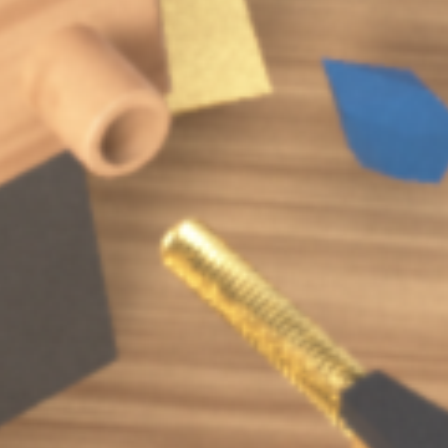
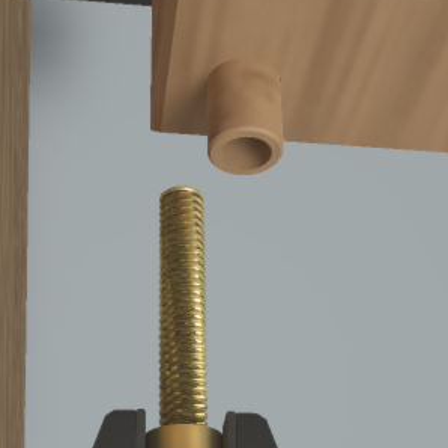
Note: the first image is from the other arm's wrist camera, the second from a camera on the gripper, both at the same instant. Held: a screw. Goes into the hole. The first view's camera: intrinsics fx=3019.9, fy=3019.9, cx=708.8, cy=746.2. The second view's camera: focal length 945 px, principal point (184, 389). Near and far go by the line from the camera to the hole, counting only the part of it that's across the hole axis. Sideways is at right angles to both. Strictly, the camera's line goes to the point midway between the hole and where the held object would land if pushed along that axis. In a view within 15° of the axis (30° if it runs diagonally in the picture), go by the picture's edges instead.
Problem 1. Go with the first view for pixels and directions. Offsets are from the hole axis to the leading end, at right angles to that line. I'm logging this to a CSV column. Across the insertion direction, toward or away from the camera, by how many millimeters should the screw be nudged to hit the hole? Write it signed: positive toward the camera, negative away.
8

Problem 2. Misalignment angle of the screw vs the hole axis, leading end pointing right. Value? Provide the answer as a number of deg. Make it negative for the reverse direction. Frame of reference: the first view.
-2

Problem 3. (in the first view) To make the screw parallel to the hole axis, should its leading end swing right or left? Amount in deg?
Right, 2 degrees
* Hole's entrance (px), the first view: (129, 135)
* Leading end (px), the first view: (182, 241)
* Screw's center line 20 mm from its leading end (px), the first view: (306, 356)
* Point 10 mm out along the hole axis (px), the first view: (187, 194)
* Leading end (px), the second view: (181, 197)
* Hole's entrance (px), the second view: (245, 153)
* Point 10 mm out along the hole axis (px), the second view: (247, 216)
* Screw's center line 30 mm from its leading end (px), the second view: (183, 414)
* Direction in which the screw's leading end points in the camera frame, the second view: [-0.01, -0.93, 0.36]
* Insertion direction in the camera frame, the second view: [0.00, -0.92, 0.40]
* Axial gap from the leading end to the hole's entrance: 0.008 m
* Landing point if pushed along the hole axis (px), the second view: (181, 149)
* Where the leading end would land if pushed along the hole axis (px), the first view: (138, 197)

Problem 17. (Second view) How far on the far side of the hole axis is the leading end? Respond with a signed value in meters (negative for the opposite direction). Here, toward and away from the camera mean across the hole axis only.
-0.001

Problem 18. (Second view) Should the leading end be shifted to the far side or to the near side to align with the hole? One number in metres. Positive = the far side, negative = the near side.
0.001

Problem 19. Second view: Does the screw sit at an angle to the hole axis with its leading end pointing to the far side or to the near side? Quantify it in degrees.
Near side, 2 degrees

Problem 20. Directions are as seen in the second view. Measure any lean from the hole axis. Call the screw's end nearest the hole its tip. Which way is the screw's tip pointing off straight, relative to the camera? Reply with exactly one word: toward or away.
toward
